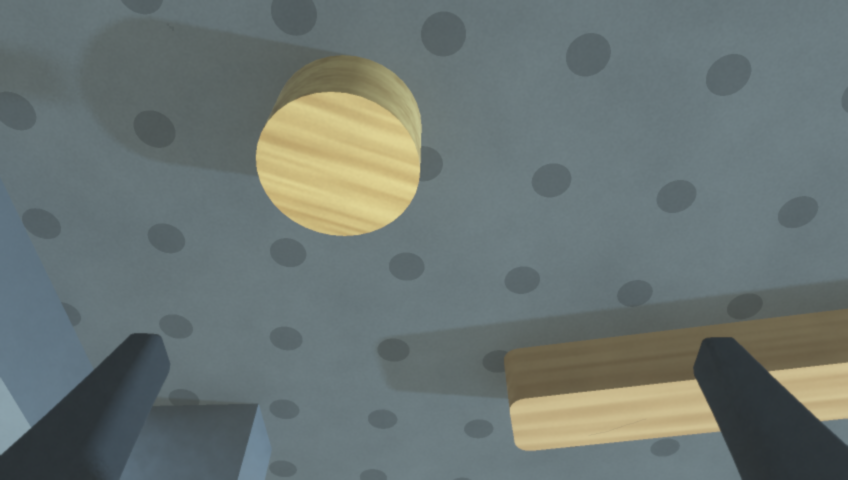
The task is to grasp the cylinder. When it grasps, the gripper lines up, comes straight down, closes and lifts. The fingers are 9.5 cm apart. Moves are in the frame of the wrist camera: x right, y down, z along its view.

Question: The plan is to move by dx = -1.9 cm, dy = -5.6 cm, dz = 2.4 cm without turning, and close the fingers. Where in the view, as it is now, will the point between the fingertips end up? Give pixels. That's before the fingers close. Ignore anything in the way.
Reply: (342, 75)

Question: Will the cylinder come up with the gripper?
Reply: No.

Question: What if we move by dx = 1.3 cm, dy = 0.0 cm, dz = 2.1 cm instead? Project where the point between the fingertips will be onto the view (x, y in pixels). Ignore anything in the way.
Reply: (488, 333)

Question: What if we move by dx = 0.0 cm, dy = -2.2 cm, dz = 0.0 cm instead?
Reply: (430, 230)

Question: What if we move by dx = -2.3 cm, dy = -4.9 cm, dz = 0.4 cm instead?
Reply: (304, 84)

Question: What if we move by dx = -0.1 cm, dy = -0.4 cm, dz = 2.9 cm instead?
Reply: (425, 313)

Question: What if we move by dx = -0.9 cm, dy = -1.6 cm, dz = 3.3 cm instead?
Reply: (389, 256)

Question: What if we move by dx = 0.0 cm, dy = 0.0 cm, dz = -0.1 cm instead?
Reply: (430, 353)

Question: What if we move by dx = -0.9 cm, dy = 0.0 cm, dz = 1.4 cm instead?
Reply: (386, 340)
